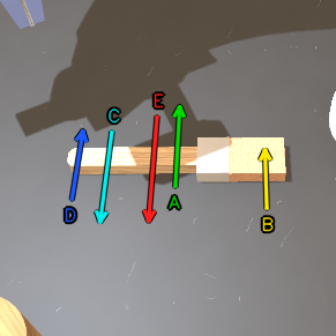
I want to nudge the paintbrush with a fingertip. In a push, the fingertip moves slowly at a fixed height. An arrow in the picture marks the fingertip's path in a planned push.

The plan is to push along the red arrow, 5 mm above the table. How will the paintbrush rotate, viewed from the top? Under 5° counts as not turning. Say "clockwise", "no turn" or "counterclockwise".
counterclockwise
